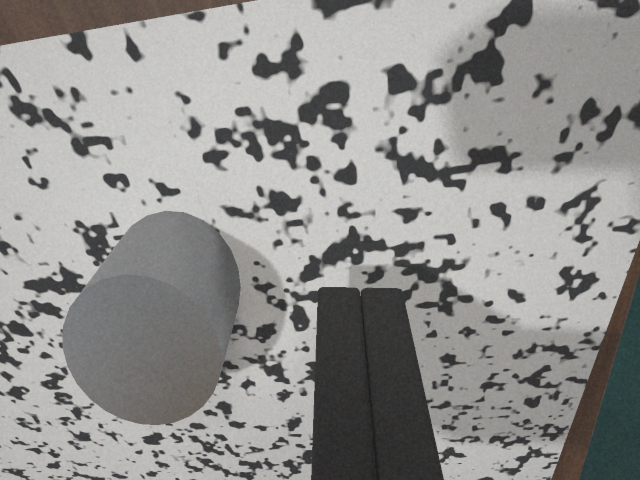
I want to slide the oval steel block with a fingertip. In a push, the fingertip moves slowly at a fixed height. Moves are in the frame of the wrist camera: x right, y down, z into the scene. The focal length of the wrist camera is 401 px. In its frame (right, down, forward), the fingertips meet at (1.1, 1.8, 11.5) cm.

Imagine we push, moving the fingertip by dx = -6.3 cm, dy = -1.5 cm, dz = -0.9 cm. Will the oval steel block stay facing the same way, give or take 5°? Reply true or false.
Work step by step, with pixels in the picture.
The push goes from (358, 304) to (123, 254).
In the picture, it goes mostly left.
The center of mass is at (161, 323). Projected to the push's height, it's at (158, 328).
The push's line passes above the center of mass.
Pushing left, above the center of mass, turns it counterclockwise.
Answer: false

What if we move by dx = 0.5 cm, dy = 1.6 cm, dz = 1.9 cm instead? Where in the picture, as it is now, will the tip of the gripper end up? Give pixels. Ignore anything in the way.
(368, 343)

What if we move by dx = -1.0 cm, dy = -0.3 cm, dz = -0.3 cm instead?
(324, 293)

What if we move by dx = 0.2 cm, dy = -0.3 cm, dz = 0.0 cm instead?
(365, 293)

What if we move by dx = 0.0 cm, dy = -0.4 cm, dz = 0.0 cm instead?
(358, 291)
